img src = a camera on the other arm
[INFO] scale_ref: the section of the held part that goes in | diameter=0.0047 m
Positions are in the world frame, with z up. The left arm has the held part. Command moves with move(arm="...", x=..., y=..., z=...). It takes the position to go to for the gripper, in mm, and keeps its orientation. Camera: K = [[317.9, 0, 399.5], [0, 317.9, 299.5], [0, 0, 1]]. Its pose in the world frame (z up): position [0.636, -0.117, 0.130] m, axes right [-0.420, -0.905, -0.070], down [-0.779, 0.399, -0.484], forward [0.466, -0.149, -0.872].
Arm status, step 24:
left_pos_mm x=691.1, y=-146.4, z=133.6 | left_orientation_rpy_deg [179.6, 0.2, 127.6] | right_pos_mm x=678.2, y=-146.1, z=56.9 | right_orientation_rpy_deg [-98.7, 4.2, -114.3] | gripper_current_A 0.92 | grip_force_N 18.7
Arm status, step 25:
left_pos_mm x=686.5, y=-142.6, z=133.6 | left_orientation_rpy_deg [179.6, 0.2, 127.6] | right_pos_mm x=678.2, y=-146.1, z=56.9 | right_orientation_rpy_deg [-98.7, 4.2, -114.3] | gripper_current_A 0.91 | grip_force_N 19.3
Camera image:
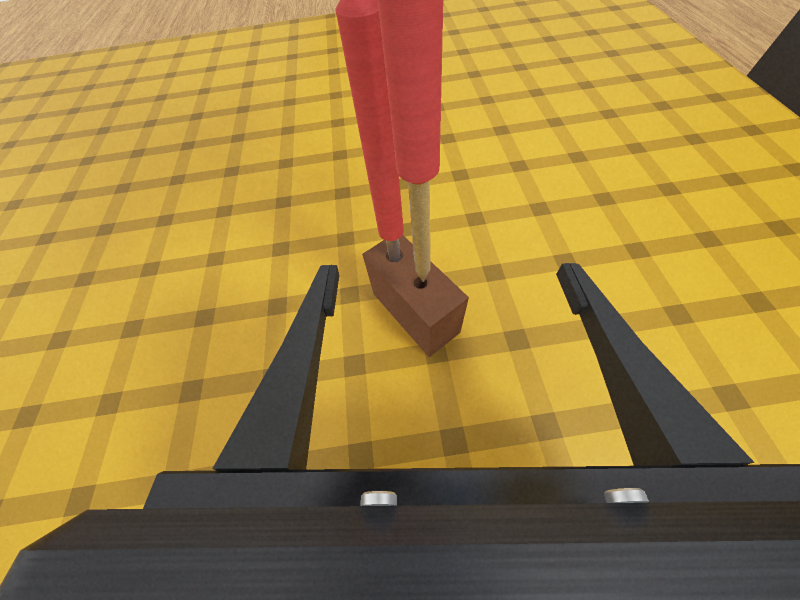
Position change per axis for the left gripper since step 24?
x=-4.6, y=3.8, z=0.0
